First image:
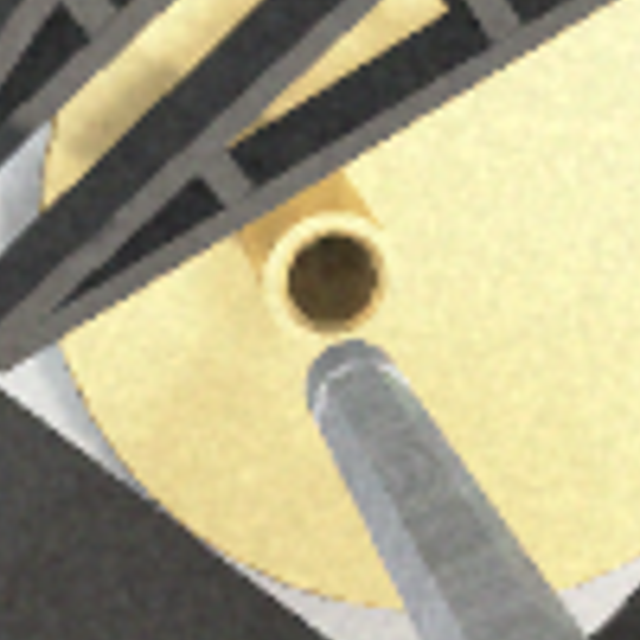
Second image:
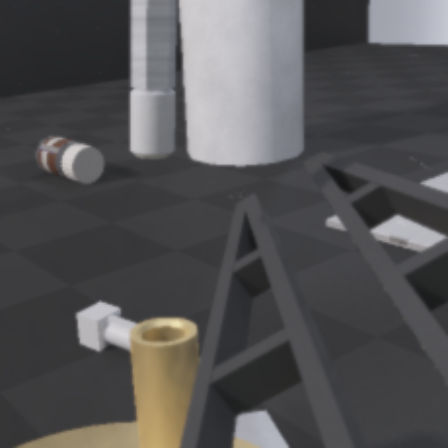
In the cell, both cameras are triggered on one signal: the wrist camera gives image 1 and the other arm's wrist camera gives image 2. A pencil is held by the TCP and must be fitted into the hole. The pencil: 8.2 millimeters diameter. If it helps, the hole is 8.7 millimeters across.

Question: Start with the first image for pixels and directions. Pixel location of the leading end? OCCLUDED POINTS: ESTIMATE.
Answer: x=351, y=385

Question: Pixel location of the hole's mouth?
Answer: x=332, y=281

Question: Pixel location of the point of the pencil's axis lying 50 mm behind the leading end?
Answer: x=420, y=502

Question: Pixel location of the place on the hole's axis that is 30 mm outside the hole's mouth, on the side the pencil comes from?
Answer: x=373, y=358

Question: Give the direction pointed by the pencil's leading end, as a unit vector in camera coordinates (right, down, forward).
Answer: [0.02, -0.26, 0.96]

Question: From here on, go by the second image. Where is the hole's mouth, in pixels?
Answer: x=163, y=331

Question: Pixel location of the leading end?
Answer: x=152, y=155

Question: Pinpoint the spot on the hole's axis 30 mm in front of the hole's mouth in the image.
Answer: x=150, y=179

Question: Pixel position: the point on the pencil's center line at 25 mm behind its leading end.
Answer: x=153, y=18

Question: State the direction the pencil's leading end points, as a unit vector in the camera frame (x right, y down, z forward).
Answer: [-0.01, 0.97, 0.24]

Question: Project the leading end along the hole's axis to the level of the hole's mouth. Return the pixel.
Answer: x=166, y=325

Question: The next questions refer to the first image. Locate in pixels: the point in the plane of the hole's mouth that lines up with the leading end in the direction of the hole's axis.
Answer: x=307, y=295

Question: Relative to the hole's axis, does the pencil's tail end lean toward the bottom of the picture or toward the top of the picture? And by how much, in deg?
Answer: up, 5 degrees

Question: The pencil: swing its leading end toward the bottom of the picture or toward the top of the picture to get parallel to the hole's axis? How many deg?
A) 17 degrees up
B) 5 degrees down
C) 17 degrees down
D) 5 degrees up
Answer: D

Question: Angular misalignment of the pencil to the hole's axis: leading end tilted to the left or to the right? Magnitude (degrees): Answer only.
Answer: right, 2 degrees

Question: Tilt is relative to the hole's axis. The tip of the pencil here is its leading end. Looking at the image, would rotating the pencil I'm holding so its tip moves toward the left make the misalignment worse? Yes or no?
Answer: No

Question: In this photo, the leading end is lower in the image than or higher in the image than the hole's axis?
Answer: lower

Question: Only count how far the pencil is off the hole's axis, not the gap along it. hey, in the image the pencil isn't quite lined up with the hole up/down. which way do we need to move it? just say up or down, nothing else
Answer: up
